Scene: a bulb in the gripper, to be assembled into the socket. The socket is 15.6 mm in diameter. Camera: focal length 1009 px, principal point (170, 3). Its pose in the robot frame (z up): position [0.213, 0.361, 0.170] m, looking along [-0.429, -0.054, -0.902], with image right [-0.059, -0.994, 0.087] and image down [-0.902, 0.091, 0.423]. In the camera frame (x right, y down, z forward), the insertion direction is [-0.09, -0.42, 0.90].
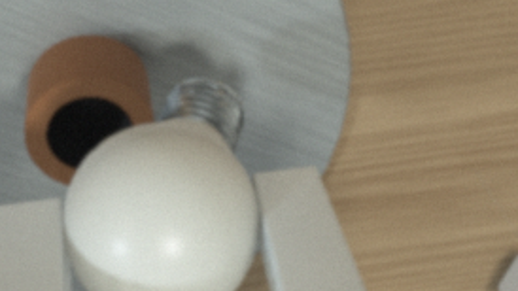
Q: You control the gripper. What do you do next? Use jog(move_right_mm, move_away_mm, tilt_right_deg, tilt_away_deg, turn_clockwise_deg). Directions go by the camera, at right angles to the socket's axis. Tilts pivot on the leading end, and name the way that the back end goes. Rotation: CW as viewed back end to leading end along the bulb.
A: jog(-20.6, 3.2, 19, 1, 0)
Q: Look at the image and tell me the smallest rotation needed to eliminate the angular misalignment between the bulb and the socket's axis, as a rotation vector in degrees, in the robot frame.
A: [19, 0, 0]
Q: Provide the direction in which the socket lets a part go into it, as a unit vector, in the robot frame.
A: [0.00, 0.00, -1.00]
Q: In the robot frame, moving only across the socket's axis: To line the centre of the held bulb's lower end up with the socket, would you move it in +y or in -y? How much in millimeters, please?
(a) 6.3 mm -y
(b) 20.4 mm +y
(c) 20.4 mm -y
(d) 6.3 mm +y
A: b
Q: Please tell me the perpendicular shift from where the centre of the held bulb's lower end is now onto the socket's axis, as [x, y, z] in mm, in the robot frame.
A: [-4.0, 20.4, 0.0]
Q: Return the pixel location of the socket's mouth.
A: (90, 134)
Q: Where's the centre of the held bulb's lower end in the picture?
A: (206, 110)
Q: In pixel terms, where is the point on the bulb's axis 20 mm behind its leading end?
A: (179, 177)
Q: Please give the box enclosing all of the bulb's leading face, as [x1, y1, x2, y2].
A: [168, 76, 244, 142]
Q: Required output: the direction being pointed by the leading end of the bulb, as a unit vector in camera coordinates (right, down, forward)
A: [0.24, -0.43, 0.87]
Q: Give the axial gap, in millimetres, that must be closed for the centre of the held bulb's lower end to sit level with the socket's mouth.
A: 2.2 mm
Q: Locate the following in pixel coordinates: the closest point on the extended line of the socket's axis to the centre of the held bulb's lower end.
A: (90, 141)
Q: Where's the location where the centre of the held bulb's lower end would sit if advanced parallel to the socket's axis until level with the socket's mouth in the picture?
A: (204, 103)
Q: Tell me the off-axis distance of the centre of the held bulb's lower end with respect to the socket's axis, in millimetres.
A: 20.8 mm
